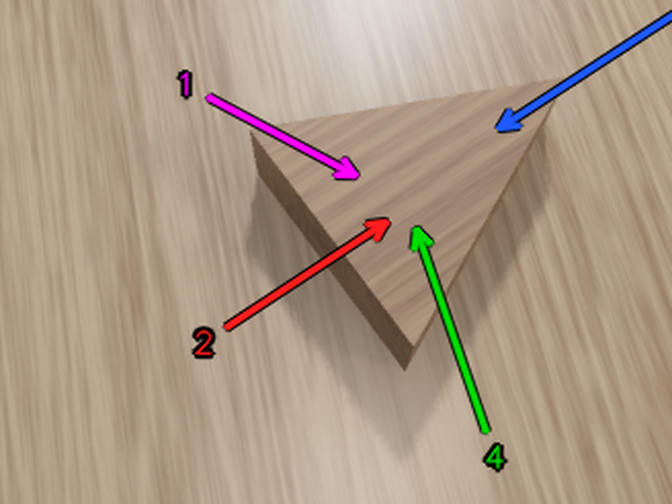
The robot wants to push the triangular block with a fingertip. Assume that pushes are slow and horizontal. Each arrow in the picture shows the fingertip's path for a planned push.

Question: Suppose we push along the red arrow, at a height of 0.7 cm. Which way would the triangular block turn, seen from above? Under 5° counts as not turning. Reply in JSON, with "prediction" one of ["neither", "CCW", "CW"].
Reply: {"prediction": "neither"}

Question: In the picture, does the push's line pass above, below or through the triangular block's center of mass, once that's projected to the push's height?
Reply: Through it

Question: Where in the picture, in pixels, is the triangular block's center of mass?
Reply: [407, 198]

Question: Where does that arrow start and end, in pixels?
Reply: From [227, 326] to [385, 222]
